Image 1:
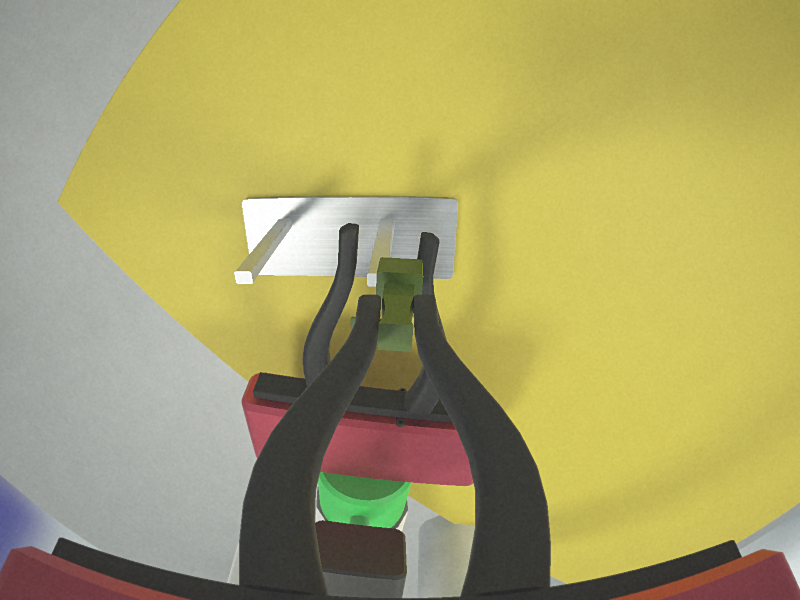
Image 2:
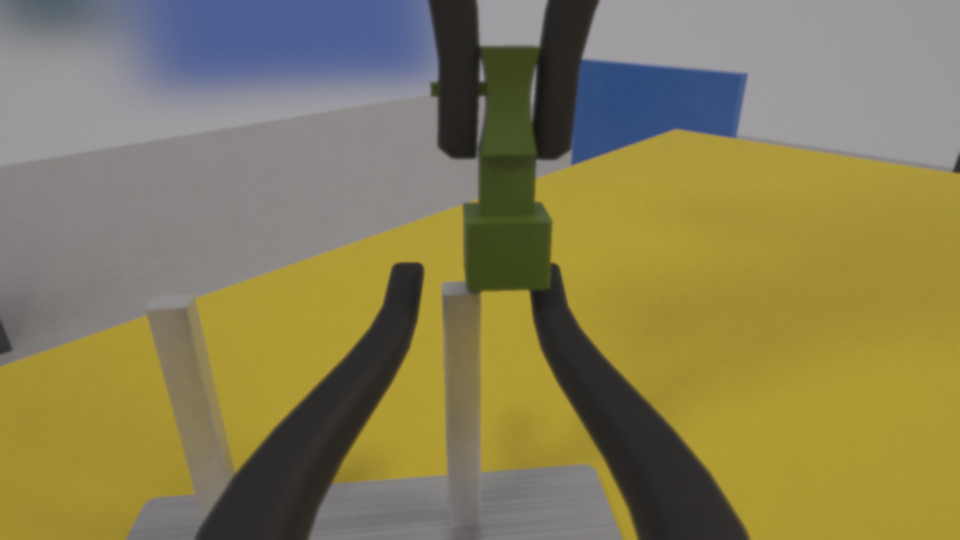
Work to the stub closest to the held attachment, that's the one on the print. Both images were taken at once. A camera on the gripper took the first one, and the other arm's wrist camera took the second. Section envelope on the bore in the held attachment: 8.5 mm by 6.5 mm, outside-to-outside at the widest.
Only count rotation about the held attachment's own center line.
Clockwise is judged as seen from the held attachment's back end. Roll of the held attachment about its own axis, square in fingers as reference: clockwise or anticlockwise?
Clockwise
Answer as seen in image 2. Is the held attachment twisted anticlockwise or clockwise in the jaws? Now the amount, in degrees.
3° clockwise
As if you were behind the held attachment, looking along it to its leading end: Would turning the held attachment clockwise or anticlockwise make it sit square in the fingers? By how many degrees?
3° anticlockwise
